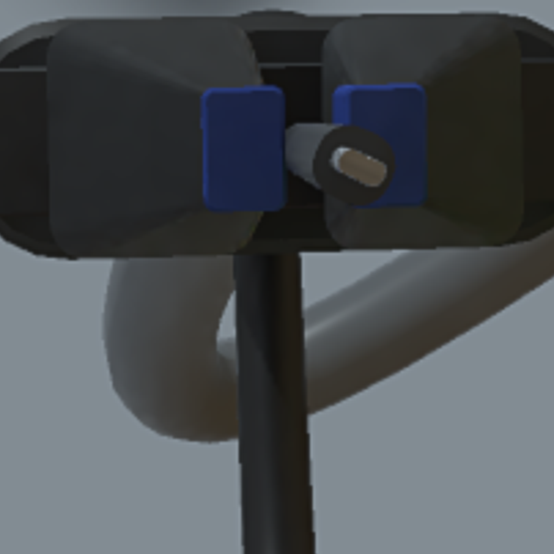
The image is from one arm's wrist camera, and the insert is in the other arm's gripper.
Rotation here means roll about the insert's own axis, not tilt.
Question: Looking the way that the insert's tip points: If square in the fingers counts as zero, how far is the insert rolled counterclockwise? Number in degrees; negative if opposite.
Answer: 26
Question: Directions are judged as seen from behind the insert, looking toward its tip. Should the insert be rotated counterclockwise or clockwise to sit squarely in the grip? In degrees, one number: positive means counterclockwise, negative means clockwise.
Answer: -26
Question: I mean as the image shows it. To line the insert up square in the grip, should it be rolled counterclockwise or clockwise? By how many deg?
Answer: Counterclockwise, 26°
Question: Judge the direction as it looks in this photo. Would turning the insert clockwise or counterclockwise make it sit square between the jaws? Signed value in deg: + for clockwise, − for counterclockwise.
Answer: -26
